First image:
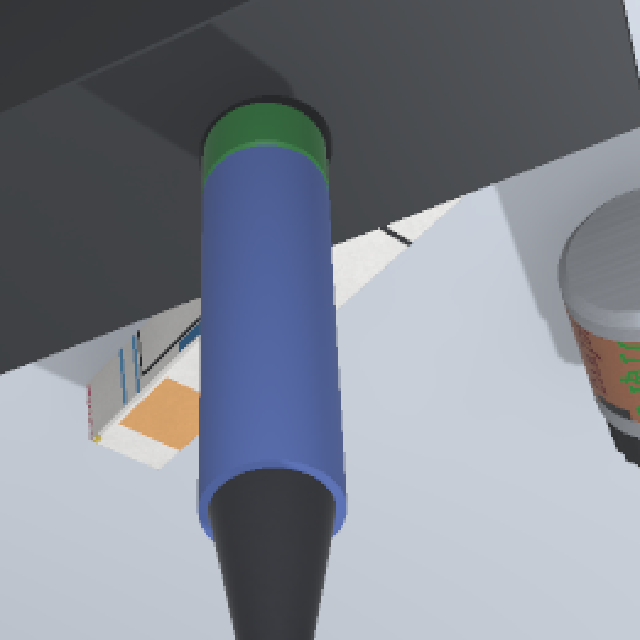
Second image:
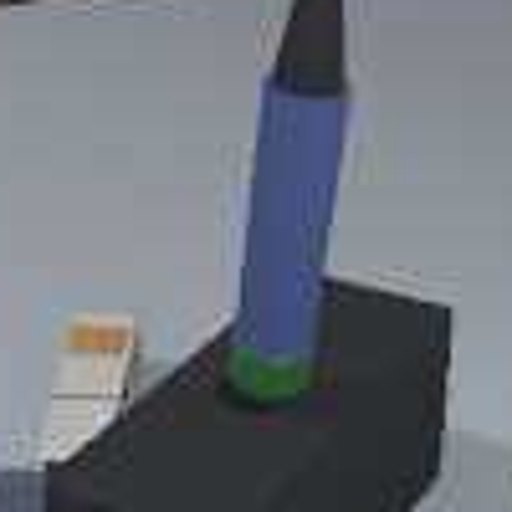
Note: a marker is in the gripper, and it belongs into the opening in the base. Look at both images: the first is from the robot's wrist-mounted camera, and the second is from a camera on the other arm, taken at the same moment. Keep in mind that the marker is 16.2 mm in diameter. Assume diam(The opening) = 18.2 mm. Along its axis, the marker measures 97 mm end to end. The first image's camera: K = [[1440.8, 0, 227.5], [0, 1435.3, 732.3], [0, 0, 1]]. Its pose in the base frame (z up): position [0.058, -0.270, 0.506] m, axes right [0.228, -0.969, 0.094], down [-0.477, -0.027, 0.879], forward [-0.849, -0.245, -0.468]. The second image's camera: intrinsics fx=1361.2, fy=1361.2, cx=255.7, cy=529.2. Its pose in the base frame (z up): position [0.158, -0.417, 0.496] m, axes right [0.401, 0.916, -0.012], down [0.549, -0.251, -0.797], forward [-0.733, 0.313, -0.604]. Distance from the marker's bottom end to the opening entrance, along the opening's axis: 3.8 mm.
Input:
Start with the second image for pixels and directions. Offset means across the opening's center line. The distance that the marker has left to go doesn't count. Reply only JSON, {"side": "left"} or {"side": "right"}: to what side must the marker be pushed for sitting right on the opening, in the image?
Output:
{"side": "left"}

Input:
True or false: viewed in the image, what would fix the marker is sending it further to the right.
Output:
False

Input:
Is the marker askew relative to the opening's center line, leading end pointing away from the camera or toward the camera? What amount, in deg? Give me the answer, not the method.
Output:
0°

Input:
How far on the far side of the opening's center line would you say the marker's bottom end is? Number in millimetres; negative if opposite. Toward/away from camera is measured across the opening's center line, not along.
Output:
-2.2
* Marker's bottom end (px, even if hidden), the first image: [264, 153]
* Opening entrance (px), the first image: [265, 153]
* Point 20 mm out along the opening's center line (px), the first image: [282, 260]
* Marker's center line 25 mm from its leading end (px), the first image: [267, 281]
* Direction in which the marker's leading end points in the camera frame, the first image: [0.00, -0.84, 0.54]
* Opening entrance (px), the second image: [256, 391]
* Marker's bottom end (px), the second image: [268, 380]
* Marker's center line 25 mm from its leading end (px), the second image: [282, 271]
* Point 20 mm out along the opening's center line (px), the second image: [255, 305]
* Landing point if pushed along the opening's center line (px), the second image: [268, 396]
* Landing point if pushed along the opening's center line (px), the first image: [261, 133]
